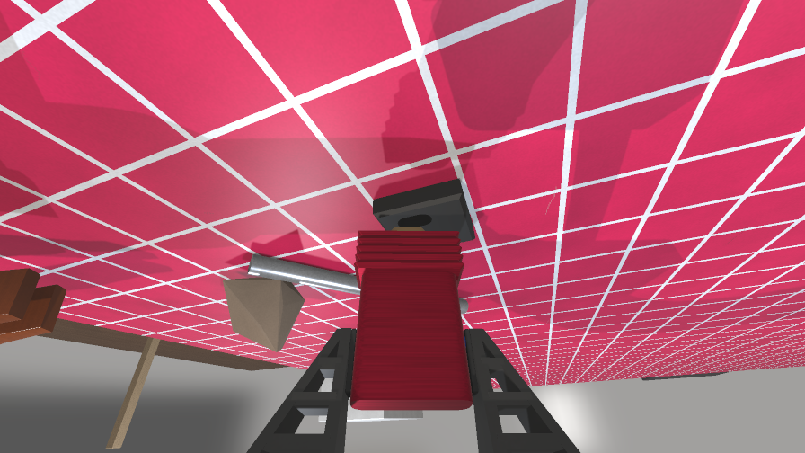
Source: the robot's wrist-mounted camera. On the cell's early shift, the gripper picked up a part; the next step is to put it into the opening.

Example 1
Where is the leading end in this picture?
(407, 232)
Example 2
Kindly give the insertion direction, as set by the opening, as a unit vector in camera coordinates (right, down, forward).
[-0.04, -0.84, 0.54]
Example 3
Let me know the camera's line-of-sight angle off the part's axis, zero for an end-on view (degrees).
50 degrees
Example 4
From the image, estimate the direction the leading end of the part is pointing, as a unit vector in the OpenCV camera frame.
[0.00, -0.75, 0.66]
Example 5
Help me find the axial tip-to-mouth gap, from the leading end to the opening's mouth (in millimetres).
8.1 mm
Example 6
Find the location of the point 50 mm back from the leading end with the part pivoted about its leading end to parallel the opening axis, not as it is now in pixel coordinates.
(415, 376)
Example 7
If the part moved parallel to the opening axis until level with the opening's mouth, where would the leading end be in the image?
(406, 215)
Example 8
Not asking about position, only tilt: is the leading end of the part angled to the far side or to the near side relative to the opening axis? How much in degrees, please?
Far side, 9 degrees
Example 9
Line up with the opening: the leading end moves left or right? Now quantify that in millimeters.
Right, 3.0 mm
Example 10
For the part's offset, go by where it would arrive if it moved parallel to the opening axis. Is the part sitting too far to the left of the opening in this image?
Yes
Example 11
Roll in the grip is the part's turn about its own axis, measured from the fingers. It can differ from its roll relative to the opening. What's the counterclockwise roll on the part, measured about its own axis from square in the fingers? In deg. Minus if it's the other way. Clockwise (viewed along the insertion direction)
0
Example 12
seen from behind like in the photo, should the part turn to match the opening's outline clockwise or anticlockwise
anticlockwise
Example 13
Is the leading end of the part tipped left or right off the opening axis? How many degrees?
Right, 1 degree
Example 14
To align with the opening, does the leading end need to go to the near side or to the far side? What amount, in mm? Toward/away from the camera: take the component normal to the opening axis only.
Far side, 4.9 mm
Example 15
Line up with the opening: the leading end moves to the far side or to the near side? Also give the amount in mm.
Far side, 4.9 mm
